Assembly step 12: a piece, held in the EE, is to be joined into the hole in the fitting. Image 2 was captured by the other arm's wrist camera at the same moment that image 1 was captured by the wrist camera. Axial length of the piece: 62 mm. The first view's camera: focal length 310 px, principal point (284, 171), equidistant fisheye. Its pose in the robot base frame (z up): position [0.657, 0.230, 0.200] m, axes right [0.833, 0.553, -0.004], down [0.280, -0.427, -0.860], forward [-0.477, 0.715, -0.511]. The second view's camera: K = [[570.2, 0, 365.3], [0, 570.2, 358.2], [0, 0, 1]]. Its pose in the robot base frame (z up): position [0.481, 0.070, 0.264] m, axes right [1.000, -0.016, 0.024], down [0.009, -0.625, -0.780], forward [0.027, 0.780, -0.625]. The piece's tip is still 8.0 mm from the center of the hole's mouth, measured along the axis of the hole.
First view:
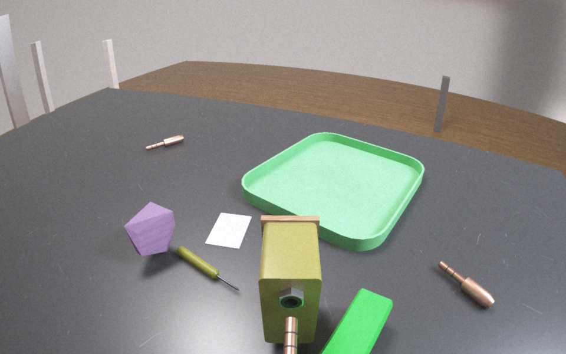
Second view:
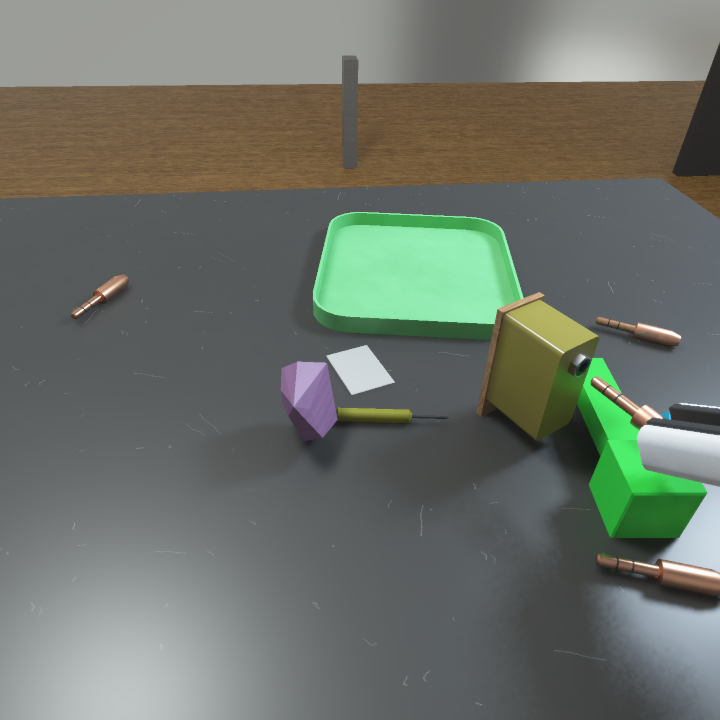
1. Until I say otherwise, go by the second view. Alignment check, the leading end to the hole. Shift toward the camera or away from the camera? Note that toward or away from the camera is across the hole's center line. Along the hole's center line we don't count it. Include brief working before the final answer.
The second view: leading end at (593, 379), hole at (582, 367)
The first view: leading end at (291, 318), hole at (291, 302)
Let g be the gap along the axis, d the offset away from the second view's camera, and s the offset downward in the second view
s ≈ 2.2 mm
In the second view it looks 8.2 mm out along the axis: 0.92 g + 0.4 d = 8.2
In the first view it looks 0.1 mm across the axis (right is positive): 0.76 d - 0.65 s = 0.1
Solving: g = 8.0 mm, d = 2.0 mm
Answer: toward
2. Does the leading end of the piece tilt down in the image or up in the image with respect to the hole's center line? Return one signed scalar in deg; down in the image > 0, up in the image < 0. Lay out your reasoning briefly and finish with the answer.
Leading end at (593, 379)
30 mm back along its center line: (639, 414)
If it were straight, that would be at (640, 412)
The difference has a component of 2.9 px down in the image
At about 2.01 px/mm, that's 2.9 / 2.01 = 1.4 mm
Its tail end leans asin(1.4 / 30) = 3° that way, so its leading end points up in the image
Answer: -3
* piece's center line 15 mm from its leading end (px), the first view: (290, 344)
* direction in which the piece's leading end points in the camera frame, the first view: [0.04, -0.54, 0.84]
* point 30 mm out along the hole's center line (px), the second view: (629, 399)
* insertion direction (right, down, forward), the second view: [-0.55, -0.53, 0.64]
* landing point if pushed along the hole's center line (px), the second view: (581, 371)
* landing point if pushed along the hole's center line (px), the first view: (291, 305)
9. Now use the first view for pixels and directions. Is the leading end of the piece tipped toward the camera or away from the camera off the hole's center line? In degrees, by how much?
toward, 2 degrees
